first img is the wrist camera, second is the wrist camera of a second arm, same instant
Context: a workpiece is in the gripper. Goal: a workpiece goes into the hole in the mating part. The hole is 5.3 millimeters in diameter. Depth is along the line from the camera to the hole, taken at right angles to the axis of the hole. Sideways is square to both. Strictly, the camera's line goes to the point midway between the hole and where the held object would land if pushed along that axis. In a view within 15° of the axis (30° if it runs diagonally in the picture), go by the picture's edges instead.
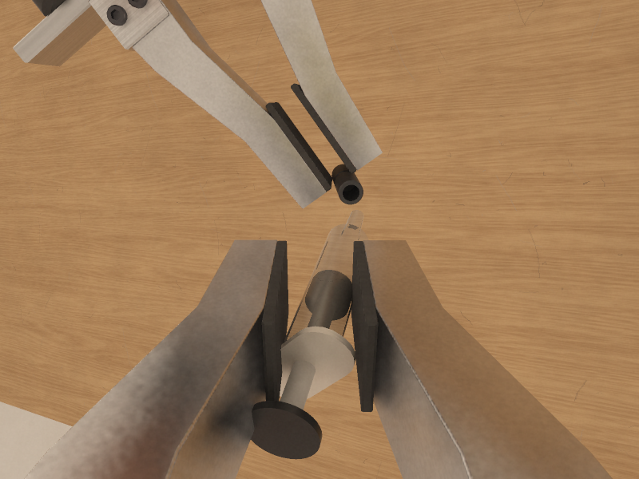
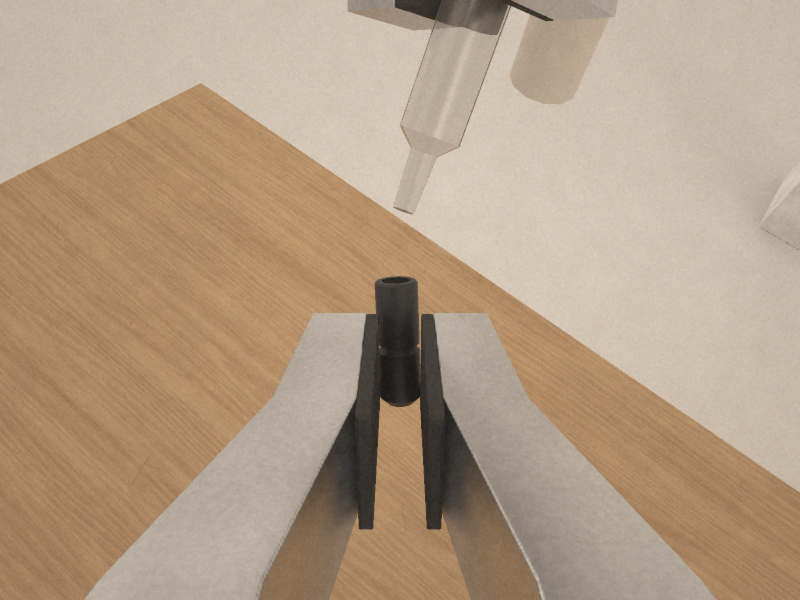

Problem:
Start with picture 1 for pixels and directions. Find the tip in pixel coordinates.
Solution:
[357, 215]

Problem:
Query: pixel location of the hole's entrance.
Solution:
[351, 192]

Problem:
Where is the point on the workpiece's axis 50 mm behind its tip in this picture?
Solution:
[315, 335]

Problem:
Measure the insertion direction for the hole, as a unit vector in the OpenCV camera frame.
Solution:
[-0.07, -0.37, 0.93]

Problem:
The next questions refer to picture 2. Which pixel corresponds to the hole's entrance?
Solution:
[396, 280]

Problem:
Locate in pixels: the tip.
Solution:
[403, 210]

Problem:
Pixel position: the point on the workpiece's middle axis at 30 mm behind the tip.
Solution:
[462, 44]

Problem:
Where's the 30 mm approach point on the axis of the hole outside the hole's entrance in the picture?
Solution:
[389, 109]

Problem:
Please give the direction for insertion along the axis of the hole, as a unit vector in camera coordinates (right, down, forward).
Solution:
[0.04, 0.97, 0.25]

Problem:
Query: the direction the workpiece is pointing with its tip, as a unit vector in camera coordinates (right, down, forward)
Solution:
[-0.33, 0.91, 0.24]

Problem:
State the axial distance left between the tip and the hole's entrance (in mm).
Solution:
12 mm

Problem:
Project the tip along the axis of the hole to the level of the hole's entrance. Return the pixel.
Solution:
[405, 276]

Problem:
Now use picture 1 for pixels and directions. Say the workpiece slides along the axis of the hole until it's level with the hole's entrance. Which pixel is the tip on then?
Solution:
[351, 203]

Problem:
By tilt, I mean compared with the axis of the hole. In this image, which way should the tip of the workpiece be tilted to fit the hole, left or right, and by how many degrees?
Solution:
Left, 21 degrees

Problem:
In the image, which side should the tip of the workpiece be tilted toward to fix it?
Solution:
Left

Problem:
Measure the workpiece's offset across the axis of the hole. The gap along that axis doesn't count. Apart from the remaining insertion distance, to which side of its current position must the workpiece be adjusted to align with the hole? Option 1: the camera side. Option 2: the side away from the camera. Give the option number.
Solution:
1

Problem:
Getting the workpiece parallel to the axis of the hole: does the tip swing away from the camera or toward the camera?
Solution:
Away
